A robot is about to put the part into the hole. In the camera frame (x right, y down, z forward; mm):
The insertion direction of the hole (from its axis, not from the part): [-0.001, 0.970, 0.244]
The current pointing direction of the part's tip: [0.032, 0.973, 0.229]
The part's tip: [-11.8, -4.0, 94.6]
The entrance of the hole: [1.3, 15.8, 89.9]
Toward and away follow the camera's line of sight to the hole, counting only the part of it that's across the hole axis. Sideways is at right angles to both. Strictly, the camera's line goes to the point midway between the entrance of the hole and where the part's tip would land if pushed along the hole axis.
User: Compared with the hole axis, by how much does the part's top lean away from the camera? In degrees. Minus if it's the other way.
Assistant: 1
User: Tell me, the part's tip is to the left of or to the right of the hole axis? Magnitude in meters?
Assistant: left, 0.013 m
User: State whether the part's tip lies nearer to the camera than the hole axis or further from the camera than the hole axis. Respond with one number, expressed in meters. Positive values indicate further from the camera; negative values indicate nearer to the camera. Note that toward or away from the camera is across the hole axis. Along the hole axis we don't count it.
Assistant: 0.010
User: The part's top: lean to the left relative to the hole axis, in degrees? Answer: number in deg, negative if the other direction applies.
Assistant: 2
